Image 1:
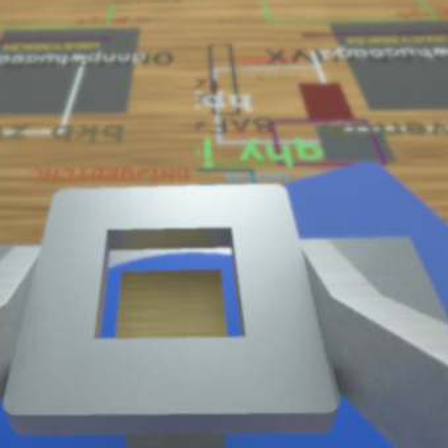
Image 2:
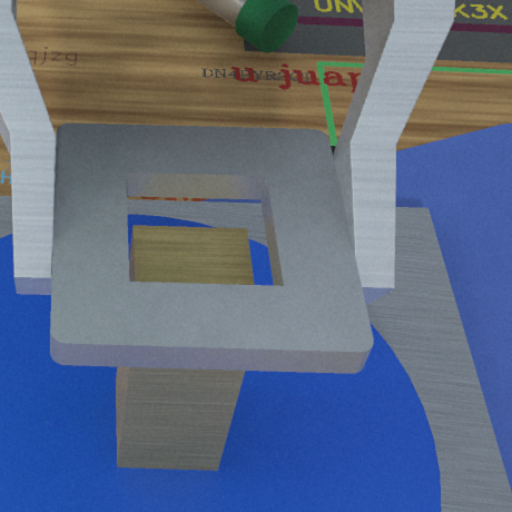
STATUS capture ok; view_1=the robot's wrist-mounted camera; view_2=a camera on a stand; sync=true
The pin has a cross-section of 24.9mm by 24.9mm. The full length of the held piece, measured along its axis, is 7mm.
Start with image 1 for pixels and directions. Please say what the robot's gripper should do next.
It's lined up and straight, so slide it straight on.
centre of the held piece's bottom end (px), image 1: (170, 299)
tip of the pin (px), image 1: (171, 311)
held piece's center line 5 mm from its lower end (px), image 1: (169, 284)
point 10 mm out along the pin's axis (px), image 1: (169, 283)
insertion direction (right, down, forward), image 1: [0.04, 0.82, 0.58]
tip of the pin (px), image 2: (193, 270)
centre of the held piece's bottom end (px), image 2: (196, 249)
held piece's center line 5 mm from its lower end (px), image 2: (199, 234)
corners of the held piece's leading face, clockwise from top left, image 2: (56, 146), (320, 153), (366, 375), (49, 365)
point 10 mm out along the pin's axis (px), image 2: (199, 240)
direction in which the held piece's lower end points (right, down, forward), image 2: [0.00, 0.67, 0.75]
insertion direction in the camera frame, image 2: [0.00, 0.66, 0.75]
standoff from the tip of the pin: 5.7 mm
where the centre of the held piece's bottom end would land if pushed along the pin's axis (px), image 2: (193, 267)
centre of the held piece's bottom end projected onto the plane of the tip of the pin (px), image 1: (171, 315)
